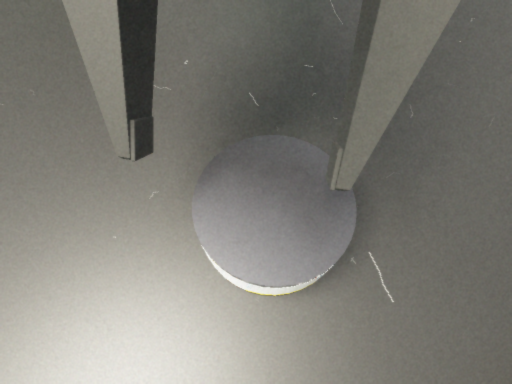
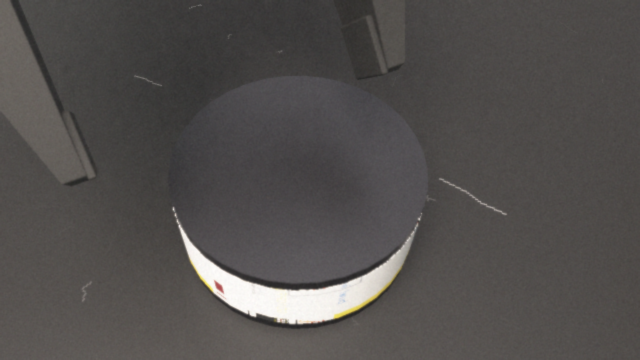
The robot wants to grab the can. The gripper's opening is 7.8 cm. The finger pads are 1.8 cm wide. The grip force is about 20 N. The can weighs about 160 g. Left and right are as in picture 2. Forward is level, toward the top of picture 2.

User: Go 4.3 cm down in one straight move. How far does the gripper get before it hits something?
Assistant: About 2.8 cm
